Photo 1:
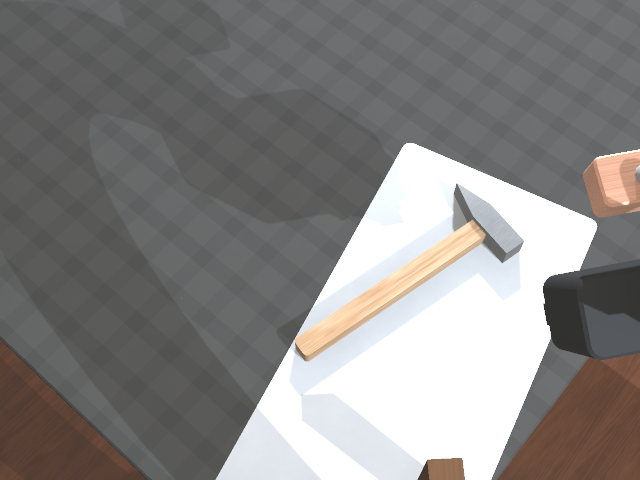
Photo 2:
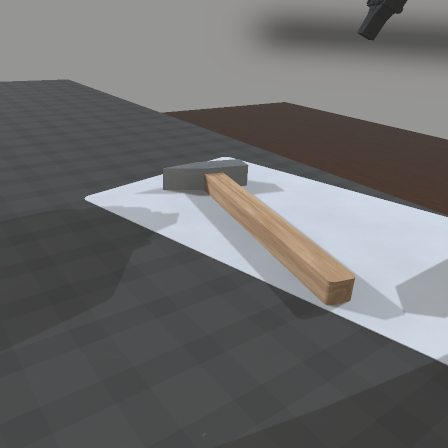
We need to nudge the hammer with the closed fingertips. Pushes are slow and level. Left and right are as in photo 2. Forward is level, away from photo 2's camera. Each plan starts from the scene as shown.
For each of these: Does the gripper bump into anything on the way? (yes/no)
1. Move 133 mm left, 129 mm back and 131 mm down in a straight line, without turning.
no
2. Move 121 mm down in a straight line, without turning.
no
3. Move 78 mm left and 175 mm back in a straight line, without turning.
no
